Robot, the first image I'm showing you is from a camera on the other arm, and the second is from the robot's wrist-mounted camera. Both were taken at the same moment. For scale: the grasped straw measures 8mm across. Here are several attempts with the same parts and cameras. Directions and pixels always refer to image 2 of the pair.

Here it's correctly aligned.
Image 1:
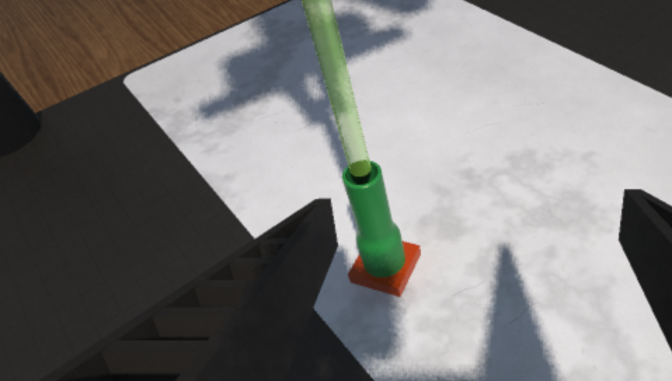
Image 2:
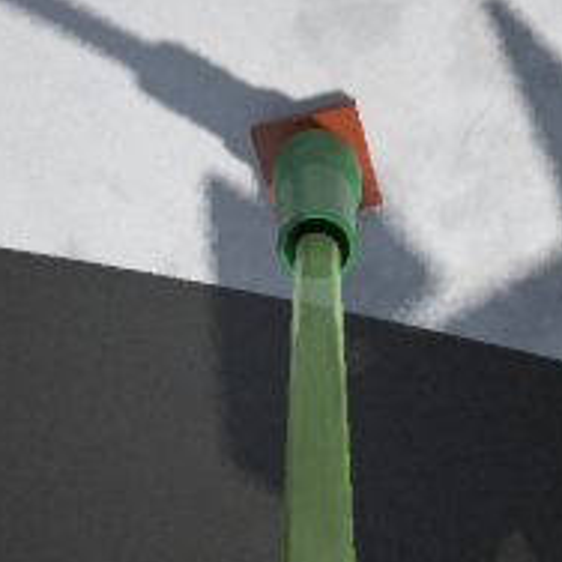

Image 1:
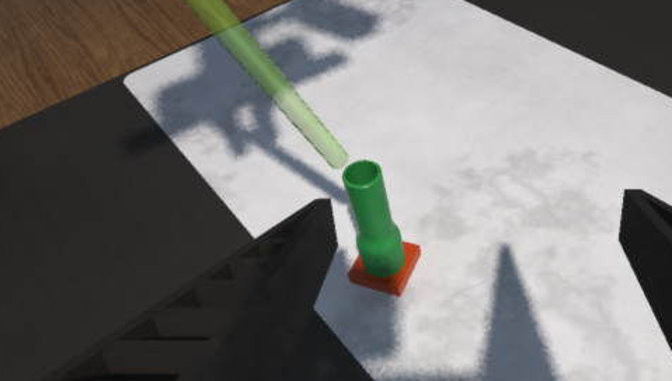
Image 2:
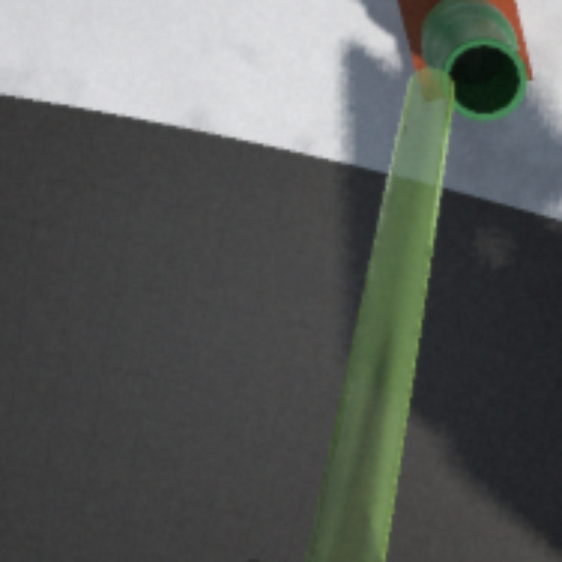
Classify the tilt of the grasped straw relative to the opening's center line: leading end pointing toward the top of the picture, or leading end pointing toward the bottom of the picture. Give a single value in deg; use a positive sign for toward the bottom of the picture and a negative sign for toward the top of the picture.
-17

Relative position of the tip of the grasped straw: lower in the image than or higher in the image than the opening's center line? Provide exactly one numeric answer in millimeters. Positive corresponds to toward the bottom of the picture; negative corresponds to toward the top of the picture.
1.4

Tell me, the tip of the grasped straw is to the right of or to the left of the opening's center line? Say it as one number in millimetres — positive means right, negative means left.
-9.1

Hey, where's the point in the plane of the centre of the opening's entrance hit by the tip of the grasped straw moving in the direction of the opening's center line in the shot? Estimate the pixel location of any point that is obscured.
[431, 85]

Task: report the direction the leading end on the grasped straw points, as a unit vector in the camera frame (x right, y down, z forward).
[0.16, -0.78, 0.60]

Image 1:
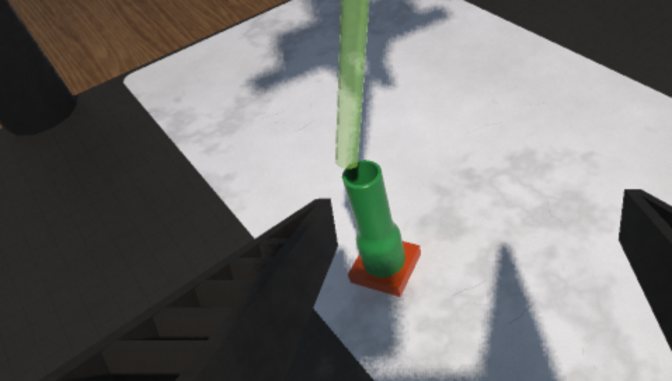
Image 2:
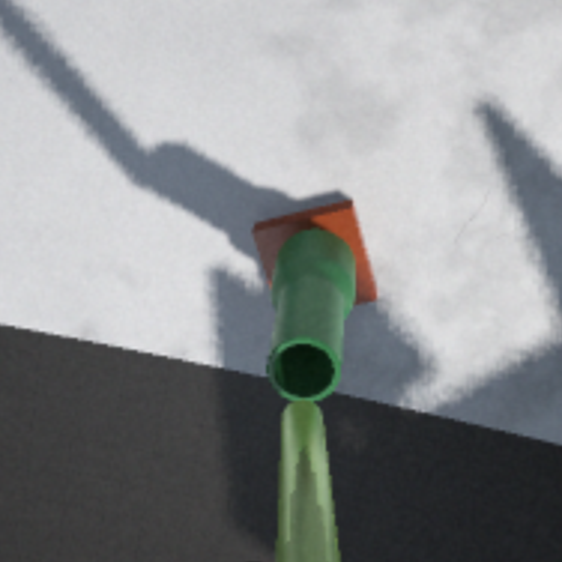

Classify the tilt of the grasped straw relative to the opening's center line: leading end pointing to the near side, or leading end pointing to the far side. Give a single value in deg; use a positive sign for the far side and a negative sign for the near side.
18

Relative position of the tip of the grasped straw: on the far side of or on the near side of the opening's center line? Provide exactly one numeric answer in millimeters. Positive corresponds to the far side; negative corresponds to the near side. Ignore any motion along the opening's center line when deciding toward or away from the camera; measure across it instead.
5.5

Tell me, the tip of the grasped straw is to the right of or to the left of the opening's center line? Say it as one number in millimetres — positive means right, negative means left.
0.8

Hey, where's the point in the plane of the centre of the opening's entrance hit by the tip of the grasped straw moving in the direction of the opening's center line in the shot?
[304, 394]

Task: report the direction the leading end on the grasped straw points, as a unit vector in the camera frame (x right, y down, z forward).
[-0.02, -0.35, 0.94]
